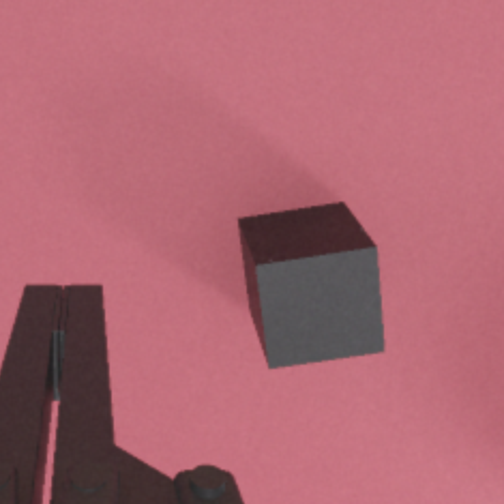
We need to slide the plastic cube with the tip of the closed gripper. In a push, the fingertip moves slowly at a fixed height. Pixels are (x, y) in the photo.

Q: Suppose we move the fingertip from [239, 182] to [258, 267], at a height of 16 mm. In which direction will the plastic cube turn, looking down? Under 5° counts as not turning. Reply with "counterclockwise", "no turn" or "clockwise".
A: counterclockwise
